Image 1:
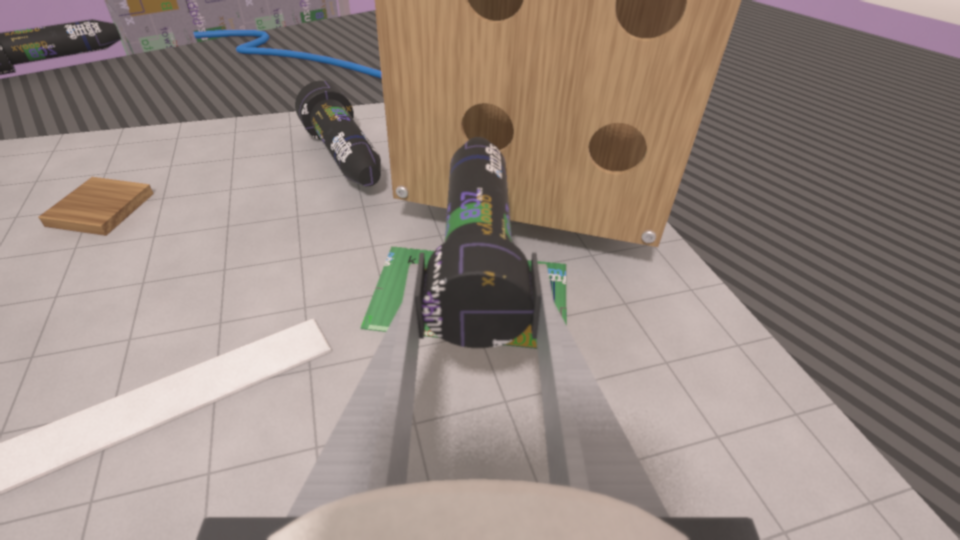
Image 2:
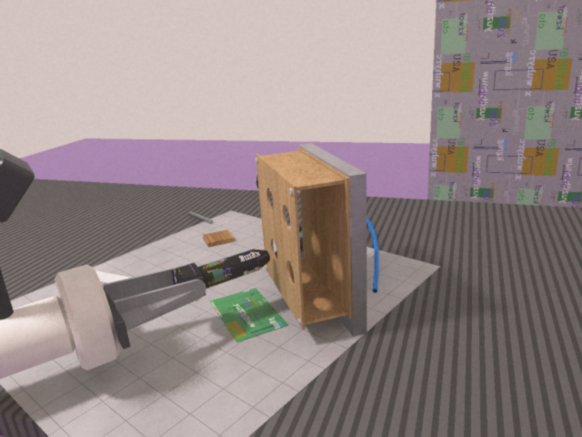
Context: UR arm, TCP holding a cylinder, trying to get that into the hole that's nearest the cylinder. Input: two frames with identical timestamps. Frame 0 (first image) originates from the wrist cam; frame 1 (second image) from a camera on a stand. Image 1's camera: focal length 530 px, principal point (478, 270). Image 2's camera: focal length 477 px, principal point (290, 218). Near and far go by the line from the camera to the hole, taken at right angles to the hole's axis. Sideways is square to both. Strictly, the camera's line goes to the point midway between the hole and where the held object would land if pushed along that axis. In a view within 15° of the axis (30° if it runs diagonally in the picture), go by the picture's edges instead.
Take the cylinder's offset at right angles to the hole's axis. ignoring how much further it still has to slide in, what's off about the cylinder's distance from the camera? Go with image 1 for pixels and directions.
it's too far

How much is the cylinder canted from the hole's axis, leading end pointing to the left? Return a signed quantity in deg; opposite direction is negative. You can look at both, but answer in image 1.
14
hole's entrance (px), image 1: (487, 129)
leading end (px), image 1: (478, 149)
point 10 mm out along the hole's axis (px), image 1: (481, 140)
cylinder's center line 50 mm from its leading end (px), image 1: (478, 223)
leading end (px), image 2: (267, 255)
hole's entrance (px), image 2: (274, 249)
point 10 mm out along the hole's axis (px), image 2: (264, 251)
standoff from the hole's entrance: 7 mm
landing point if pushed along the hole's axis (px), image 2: (274, 254)
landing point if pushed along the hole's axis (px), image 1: (482, 141)

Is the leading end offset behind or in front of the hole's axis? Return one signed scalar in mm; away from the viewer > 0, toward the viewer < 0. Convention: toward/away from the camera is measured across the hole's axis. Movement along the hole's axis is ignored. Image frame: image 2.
4

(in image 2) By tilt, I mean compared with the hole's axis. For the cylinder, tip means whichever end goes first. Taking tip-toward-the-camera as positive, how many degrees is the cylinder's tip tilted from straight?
-13 degrees

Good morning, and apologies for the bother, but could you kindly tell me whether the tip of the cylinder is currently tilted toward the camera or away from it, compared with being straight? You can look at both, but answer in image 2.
Away
